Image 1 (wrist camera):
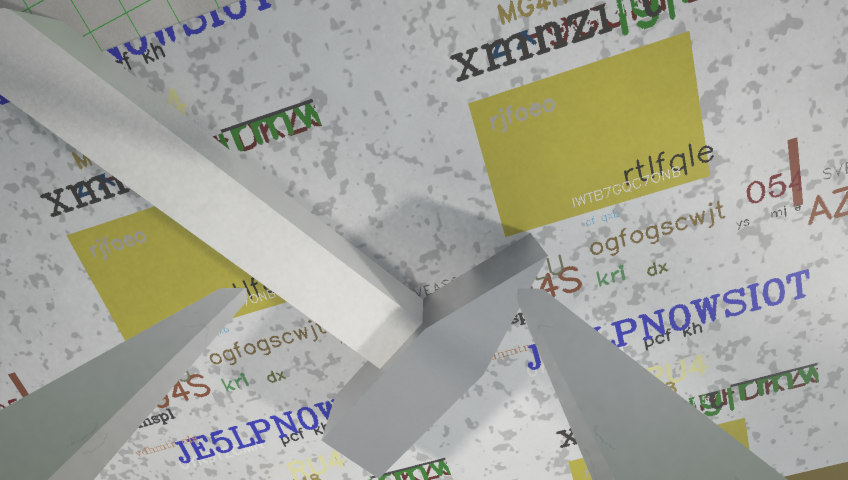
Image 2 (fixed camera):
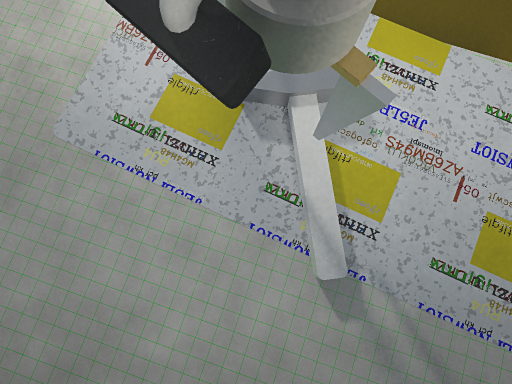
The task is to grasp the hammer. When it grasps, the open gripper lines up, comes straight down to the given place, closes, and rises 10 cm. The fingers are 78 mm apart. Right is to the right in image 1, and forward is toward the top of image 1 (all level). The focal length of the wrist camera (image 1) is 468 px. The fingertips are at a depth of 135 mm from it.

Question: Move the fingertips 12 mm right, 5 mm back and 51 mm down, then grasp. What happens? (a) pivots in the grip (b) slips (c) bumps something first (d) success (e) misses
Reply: c

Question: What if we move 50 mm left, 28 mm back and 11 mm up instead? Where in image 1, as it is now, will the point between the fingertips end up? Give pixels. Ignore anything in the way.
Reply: [204, 398]

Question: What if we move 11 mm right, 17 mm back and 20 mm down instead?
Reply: [420, 315]
